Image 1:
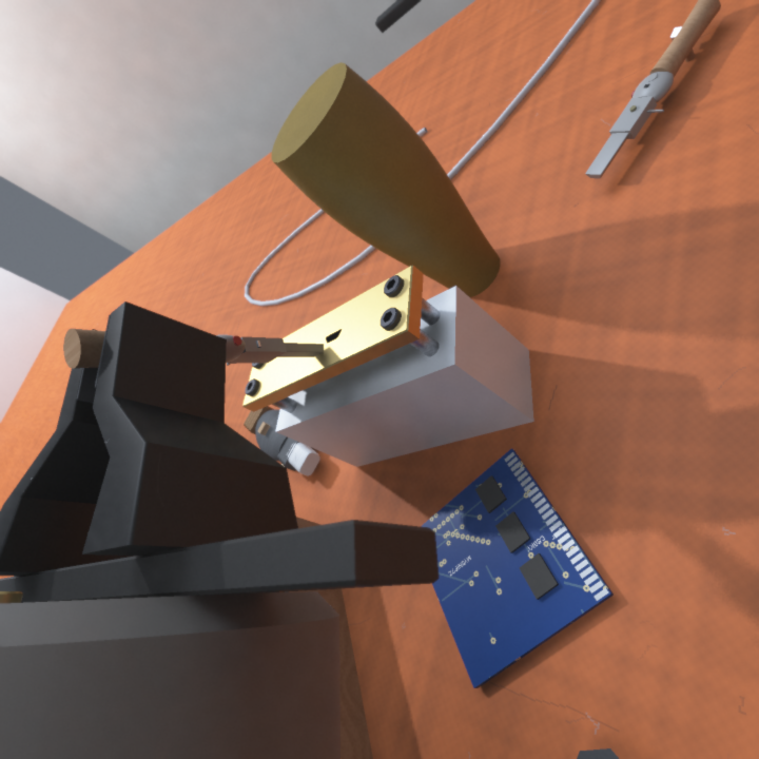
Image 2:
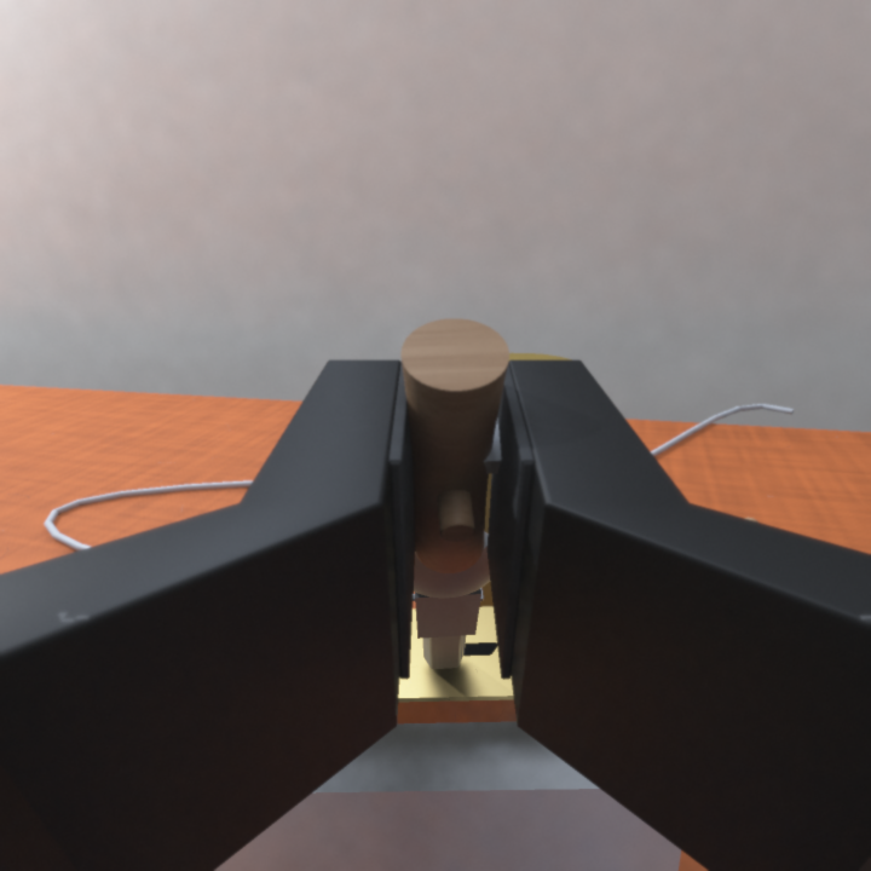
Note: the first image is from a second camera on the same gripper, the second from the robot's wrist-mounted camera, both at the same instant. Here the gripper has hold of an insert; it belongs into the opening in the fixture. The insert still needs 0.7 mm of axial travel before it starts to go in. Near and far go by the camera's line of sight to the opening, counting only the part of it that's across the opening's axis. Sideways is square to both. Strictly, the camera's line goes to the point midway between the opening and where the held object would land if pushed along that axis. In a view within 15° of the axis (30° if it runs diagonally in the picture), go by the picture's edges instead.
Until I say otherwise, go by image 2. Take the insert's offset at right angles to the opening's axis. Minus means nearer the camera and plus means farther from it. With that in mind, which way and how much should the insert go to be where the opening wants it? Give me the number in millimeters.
+3 mm

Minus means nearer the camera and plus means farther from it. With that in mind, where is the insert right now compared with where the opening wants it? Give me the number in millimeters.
-3 mm

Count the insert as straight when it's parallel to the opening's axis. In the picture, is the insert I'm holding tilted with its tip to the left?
Yes

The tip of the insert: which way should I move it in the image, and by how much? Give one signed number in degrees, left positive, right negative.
-2.8°

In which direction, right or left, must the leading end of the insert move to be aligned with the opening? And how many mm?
right, 5 mm

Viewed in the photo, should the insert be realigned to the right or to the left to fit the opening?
Right

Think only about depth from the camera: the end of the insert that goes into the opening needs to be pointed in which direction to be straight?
Toward the camera

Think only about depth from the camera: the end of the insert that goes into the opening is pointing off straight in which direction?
Away from the camera

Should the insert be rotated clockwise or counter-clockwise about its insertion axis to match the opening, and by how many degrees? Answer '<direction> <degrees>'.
clockwise 4.4

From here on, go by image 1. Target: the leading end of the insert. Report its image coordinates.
x=317, y=351

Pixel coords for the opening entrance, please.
x=333, y=336

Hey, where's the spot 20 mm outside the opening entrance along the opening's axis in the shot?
x=279, y=302

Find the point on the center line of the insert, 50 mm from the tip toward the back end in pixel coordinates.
x=159, y=349

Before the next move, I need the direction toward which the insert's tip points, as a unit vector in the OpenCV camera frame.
[0.60, -0.04, 0.80]

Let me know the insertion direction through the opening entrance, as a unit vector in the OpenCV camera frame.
[0.69, 0.41, 0.60]

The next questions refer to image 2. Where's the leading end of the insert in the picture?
x=444, y=661

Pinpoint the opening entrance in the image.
x=476, y=649

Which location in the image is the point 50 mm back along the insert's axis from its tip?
x=450, y=489

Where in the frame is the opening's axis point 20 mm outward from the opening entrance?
x=473, y=548

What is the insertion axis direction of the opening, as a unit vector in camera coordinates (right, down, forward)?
[0.05, 0.93, 0.37]

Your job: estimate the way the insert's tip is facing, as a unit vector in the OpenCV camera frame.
[0.00, 0.64, 0.77]

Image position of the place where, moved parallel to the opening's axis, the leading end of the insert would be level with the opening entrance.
x=444, y=664

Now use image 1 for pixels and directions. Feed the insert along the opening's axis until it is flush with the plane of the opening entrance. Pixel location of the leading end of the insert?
x=319, y=352

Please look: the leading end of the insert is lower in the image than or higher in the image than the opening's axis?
lower

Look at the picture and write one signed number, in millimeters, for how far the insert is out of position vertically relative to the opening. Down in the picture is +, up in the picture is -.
+6 mm
